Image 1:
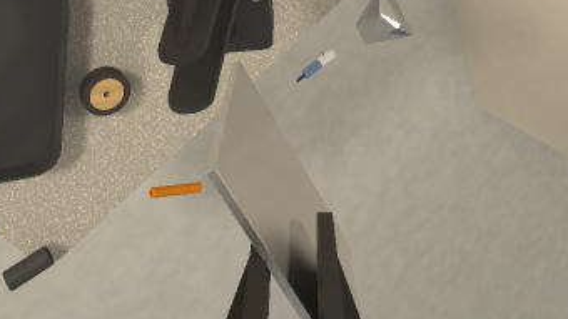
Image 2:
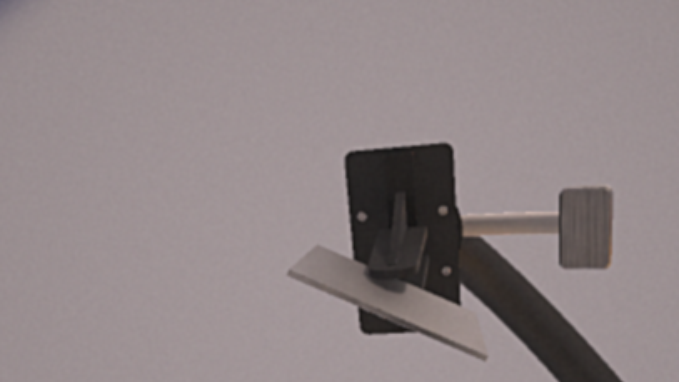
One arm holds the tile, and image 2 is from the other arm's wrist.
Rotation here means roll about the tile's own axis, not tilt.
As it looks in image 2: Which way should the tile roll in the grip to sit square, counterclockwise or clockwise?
counterclockwise
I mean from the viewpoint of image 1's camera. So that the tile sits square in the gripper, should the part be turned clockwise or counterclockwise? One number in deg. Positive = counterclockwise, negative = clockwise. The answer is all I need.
-28
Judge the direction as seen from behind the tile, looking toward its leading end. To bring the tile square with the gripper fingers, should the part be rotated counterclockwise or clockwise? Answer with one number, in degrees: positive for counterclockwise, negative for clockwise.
-28
